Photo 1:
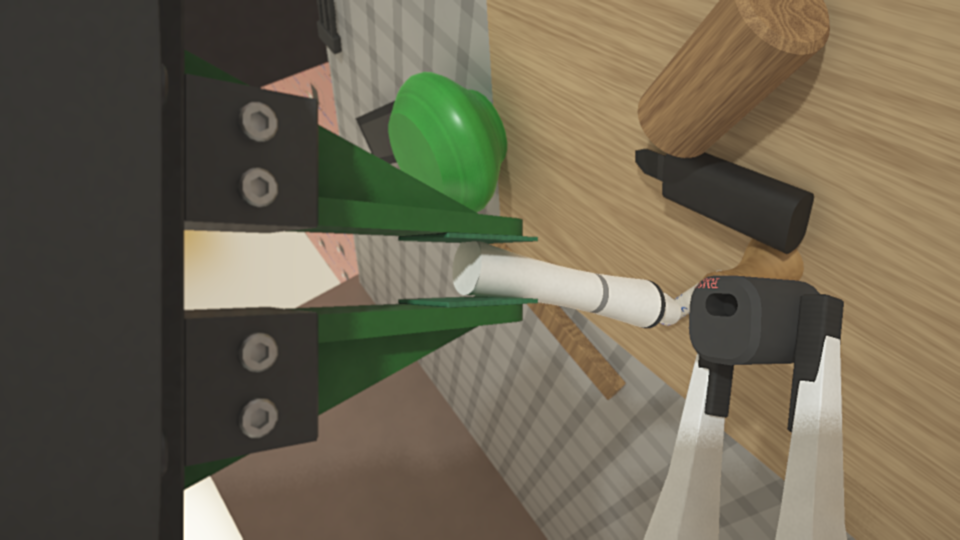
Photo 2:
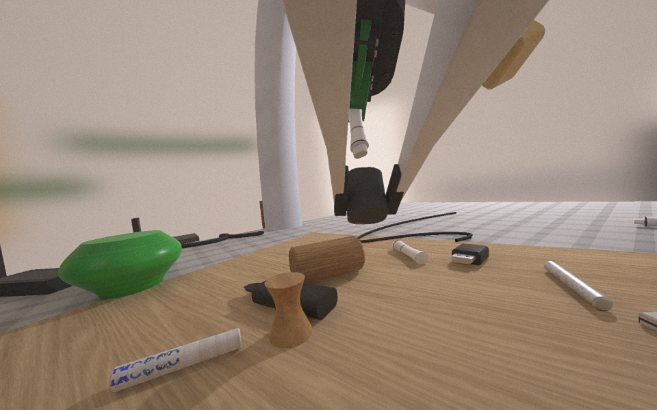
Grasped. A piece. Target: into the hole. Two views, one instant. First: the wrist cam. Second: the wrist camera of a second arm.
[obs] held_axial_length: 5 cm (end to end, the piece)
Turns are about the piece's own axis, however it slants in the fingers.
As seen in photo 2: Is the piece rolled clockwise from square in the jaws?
no

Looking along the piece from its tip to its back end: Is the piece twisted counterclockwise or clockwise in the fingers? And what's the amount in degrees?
counterclockwise, 29 degrees

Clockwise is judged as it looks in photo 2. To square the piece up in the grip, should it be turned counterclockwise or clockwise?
clockwise

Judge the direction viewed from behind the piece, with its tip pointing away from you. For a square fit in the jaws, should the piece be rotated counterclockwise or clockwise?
counterclockwise
